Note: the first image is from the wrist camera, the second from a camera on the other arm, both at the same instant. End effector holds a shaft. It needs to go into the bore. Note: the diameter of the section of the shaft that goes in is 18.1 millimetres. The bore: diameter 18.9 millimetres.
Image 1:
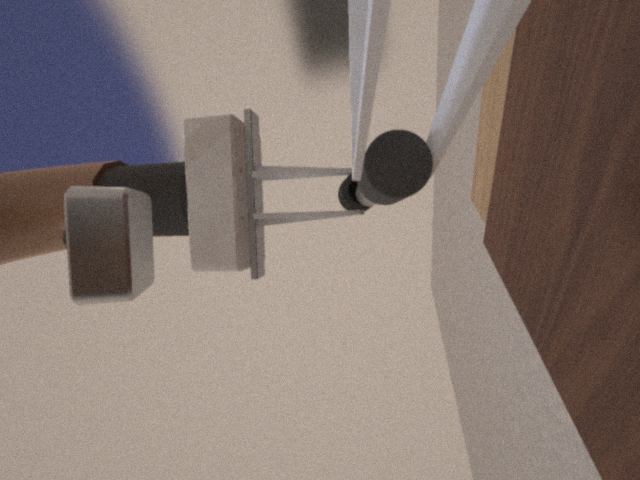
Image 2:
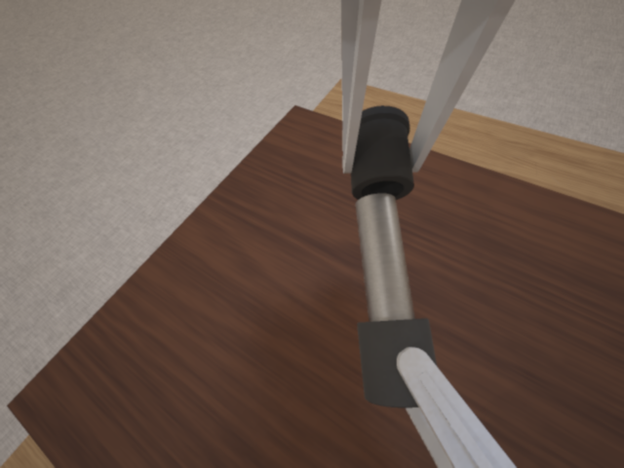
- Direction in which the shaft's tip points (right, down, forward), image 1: [0.02, -0.01, 1.00]
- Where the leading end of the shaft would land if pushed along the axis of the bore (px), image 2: (374, 195)
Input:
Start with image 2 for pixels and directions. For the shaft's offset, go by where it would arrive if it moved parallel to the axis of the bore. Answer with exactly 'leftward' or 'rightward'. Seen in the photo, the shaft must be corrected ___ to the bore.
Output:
rightward
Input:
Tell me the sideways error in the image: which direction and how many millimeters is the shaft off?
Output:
Left, 4 mm
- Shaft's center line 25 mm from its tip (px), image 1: (375, 186)
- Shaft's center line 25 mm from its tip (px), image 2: (382, 255)
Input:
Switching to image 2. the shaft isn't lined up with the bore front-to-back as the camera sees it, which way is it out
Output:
back, away from the camera
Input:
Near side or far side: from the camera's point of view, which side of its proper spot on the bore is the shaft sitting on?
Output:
Far side
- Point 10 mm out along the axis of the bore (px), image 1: (363, 188)
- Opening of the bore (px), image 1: (361, 189)
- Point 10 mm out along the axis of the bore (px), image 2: (384, 211)
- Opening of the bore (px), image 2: (382, 191)
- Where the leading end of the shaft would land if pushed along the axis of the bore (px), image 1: (368, 193)
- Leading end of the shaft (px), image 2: (375, 202)
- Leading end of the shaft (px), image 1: (369, 193)
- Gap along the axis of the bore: 3 mm
